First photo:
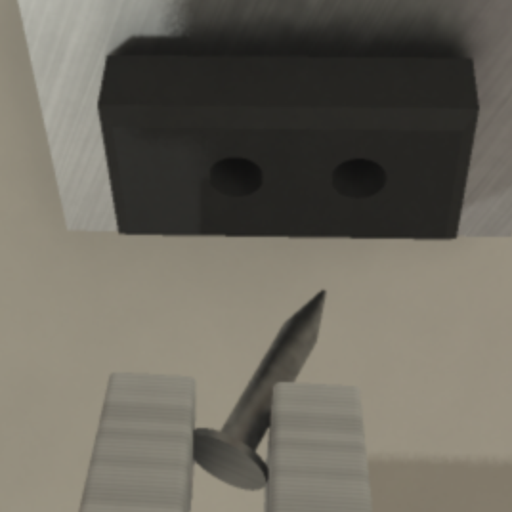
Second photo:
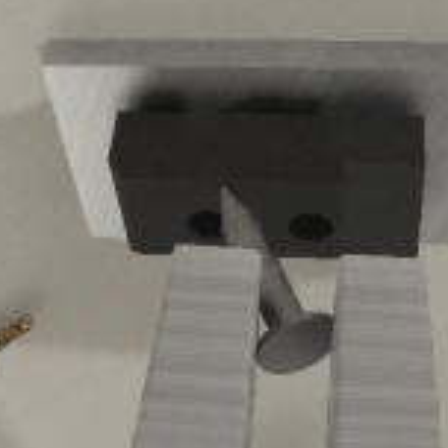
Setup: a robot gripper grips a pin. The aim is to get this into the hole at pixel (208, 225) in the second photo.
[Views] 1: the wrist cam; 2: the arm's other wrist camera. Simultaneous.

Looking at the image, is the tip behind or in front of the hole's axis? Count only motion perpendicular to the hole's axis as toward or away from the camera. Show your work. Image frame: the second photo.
The second photo: tip at (222, 188), hole at (208, 225)
The first photo: tip at (323, 291), hole at (358, 178)
Let g be the gap along the axis, d the offset away from the second photo's camera, and s the offset to the right in the second photo
s ≈ 1.2 mm
In the second photo it looks -4.9 mm out along the axis: 0.81 g + 0.58 d = -4.9
In the first photo it looks 14.0 mm out along the axis: 0.71 g - 0.69 d - 0.16 s = 14.0
Solving: g = 5.0 mm, d = -15.4 mm
Final answer: in front
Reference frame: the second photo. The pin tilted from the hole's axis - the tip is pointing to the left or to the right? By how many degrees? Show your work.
Tip at (222, 188)
20 mm back along its center line: (277, 303)
If it were straight, that would be at (207, 319)
The difference has a component of 67.8 px to the right
At about 8.4 px/mm, that's 67.8 / 8.4 = 8.1 mm
Its rear end leans asin(8.1 / 20) = 24° that way, so its tip points to the left
Final answer: 24° left
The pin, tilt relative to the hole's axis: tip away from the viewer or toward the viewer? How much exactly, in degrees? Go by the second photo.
8° away
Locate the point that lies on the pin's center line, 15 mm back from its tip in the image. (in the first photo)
(271, 383)
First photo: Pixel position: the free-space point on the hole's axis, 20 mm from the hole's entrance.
(362, 311)
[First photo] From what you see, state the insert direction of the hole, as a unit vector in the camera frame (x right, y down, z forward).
[0.04, -0.77, 0.64]
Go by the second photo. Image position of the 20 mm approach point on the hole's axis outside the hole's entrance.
(194, 345)
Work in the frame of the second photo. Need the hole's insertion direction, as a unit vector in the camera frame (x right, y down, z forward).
[0.04, -0.77, 0.64]
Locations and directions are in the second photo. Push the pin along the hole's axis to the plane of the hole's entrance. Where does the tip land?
(225, 159)
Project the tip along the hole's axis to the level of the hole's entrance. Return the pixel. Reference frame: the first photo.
(323, 261)
